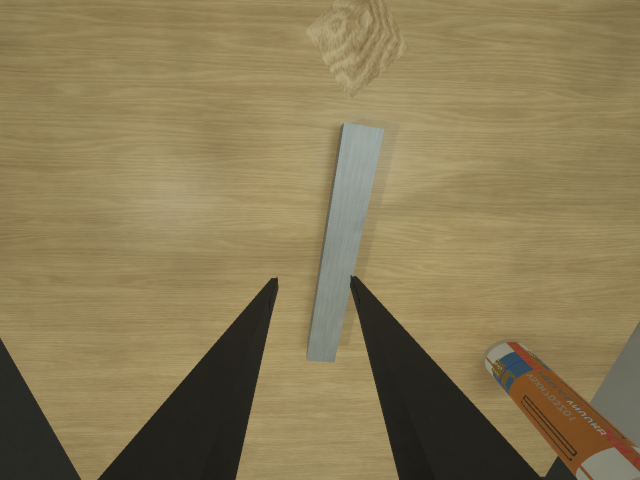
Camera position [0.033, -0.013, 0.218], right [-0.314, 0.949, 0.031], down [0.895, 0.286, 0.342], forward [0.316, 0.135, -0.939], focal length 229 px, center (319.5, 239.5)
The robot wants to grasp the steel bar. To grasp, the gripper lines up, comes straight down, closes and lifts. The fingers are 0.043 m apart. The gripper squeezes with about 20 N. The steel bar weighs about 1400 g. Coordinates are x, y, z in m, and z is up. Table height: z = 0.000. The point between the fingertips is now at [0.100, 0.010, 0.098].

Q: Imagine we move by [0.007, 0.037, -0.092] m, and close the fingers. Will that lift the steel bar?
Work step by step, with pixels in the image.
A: Open fingertips: [325, 250] and [368, 250]
Their height above the table: 0.006 m
Way in: a finger hits the steel bar at [325, 262].
Answer: No

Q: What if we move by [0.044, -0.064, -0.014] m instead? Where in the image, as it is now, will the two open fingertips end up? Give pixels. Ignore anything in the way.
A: [172, 301] and [236, 300]

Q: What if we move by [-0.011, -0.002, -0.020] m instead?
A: [282, 252] and [347, 251]

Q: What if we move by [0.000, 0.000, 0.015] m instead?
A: [274, 297] and [354, 295]

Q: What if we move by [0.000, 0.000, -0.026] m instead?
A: [283, 263] and [344, 262]
